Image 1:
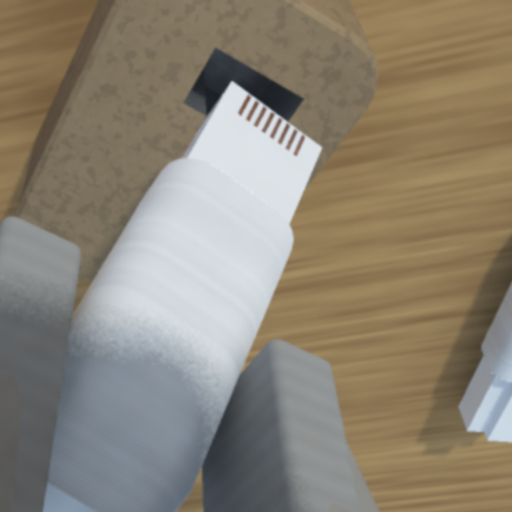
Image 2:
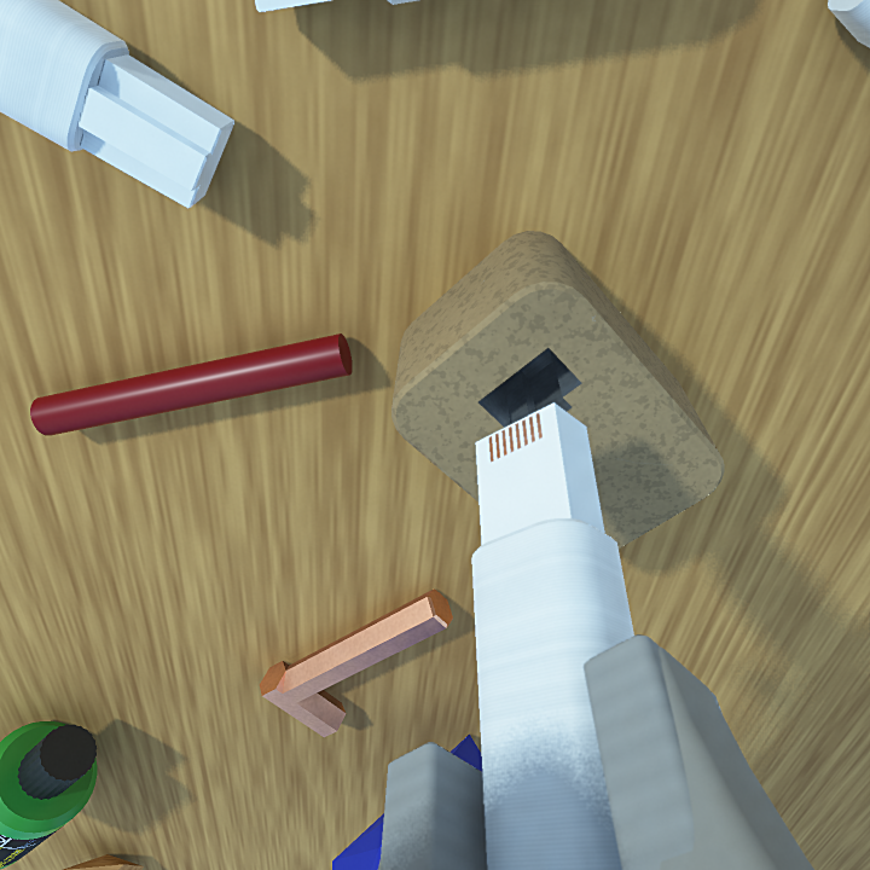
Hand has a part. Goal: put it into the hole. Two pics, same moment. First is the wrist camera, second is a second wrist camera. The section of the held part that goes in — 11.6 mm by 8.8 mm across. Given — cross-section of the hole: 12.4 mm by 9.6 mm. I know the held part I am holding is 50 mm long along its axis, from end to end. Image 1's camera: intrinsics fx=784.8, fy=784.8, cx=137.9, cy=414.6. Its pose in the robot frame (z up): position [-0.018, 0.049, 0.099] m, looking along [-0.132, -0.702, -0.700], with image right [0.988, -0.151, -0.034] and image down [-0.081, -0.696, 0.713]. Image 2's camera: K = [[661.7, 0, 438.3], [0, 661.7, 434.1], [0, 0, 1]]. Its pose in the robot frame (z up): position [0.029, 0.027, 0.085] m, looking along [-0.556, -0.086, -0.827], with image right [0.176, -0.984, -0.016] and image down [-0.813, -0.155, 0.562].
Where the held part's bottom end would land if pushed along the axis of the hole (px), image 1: (253, 87)
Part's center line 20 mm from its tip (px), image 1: (199, 256)

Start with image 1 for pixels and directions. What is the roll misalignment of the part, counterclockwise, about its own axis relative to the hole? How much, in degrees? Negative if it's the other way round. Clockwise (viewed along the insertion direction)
0
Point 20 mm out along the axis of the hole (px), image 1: (255, 186)

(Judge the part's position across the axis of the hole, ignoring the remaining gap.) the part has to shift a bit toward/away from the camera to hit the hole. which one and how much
away, 1.3 mm

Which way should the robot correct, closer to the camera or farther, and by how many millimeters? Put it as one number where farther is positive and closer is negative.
+1.3 mm
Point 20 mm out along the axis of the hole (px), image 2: (546, 484)
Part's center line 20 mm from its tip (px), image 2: (548, 592)
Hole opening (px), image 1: (243, 101)
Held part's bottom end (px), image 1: (260, 134)

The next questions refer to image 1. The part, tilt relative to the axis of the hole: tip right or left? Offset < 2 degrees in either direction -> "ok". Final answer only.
Right

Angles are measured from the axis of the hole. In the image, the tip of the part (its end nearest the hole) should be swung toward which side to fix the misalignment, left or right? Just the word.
left
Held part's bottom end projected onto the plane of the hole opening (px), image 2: (521, 383)
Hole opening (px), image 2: (529, 392)

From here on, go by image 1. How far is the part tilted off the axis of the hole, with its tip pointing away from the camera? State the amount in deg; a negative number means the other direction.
-4

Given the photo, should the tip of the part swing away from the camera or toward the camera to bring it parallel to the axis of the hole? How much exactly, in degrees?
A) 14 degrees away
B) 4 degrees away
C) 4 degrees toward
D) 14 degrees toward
B
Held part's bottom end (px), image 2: (529, 433)

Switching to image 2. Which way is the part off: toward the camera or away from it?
Toward the camera, 1.7 mm.
